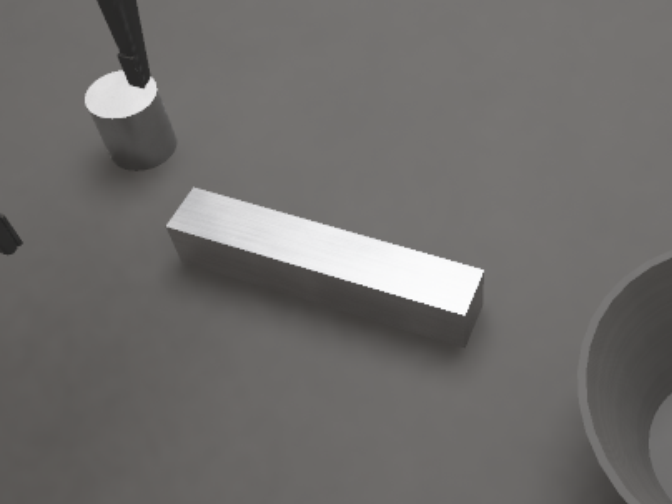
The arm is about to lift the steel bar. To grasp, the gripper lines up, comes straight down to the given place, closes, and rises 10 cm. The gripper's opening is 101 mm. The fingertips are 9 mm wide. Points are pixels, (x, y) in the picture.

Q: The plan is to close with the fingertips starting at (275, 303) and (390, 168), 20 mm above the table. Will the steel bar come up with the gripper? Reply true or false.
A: true
